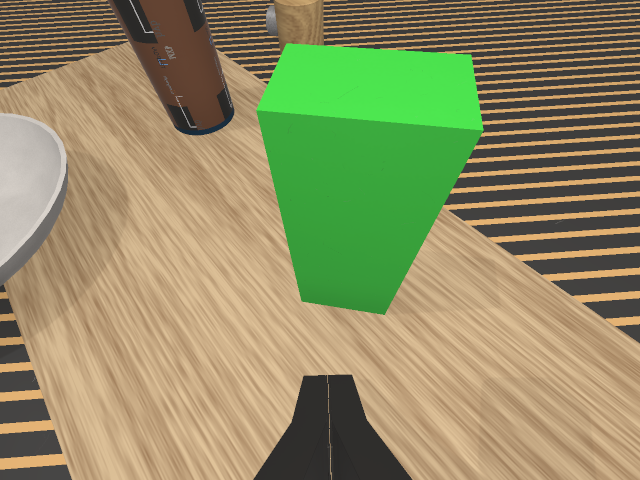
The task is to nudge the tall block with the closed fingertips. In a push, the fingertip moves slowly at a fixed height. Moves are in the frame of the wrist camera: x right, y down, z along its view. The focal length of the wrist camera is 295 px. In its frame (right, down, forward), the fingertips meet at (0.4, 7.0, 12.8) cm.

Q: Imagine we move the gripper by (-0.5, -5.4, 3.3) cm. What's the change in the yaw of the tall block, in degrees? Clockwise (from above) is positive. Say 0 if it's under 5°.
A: 39
